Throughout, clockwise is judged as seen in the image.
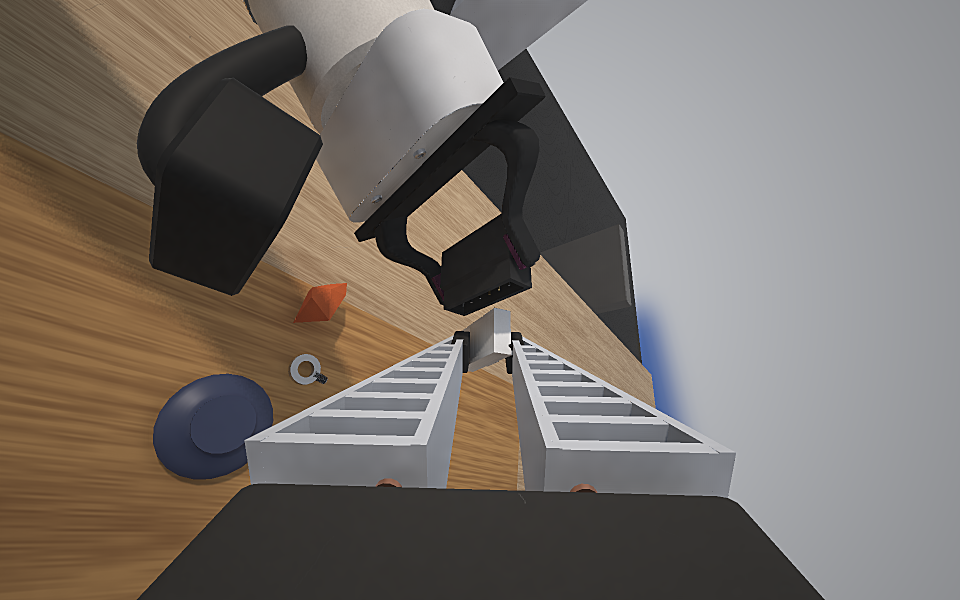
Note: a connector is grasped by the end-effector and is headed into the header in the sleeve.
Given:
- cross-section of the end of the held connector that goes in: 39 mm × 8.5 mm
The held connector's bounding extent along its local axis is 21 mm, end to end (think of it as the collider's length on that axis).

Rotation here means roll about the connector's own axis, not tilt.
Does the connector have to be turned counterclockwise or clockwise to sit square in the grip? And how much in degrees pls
27 deg counterclockwise
